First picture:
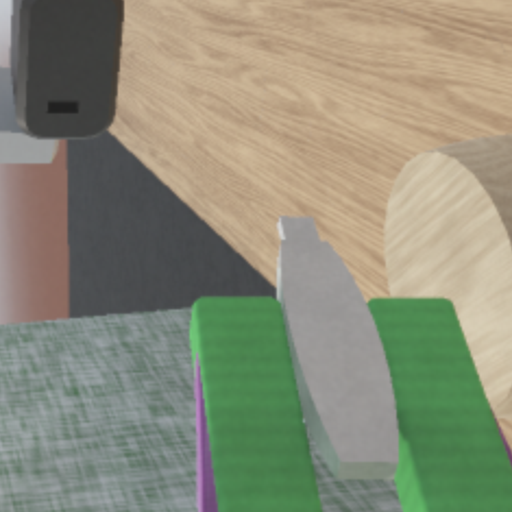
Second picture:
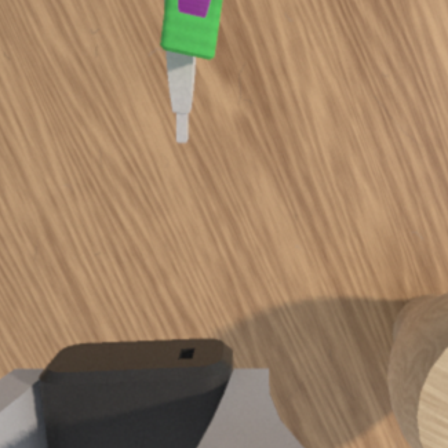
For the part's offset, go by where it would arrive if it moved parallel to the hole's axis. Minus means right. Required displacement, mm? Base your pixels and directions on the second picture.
1.4 mm

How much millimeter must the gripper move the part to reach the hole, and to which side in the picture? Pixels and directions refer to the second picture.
1.4 mm to the left

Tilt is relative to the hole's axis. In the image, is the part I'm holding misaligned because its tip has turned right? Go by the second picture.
No

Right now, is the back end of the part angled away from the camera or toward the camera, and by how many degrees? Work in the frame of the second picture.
Toward the camera, 6 degrees

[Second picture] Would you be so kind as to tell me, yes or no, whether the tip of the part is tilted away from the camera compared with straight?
Yes

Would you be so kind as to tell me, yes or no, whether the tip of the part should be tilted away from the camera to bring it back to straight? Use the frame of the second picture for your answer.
No

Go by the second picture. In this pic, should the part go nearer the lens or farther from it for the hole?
Nearer
